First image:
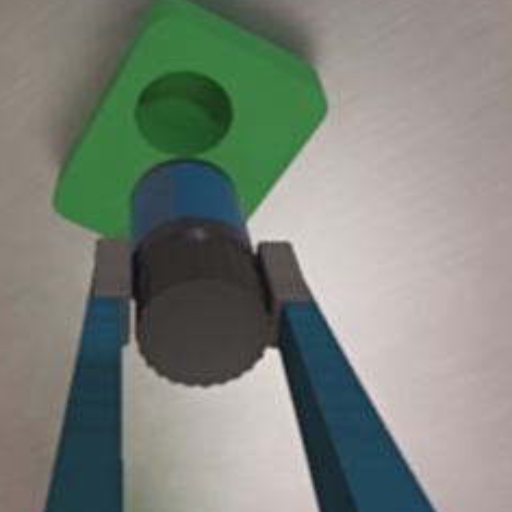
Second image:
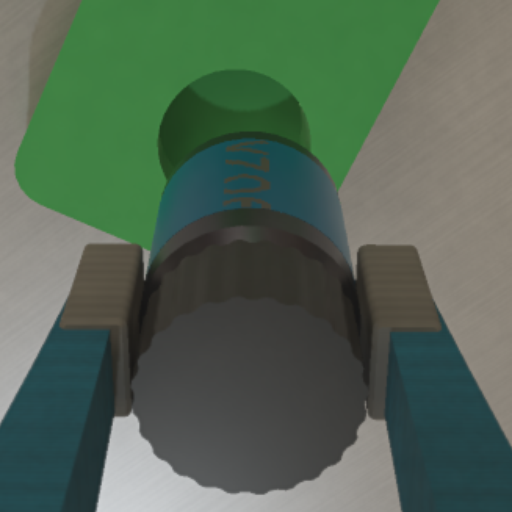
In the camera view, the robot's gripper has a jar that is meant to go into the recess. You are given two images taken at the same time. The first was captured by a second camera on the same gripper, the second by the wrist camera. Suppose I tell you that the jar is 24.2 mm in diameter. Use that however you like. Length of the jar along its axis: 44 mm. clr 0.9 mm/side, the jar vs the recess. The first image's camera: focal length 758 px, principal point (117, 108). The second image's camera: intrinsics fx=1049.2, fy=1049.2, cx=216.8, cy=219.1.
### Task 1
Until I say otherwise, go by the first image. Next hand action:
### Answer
Tilt the jar's rear end 4° left and 5° to the far side, pivoting on its leading end. Move the jar 1.3 mm to the near side. Then push it straight in.
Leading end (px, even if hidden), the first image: (183, 201)
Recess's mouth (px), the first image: (183, 115)
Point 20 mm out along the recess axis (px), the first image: (183, 154)
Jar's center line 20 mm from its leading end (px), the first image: (190, 252)
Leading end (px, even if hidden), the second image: (250, 210)
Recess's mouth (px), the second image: (234, 145)
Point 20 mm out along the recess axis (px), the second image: (241, 180)
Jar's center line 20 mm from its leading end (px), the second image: (249, 280)
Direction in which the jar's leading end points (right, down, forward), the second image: [0.03, -0.42, 0.91]
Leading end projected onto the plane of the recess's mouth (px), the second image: (234, 138)
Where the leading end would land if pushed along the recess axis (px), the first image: (183, 119)
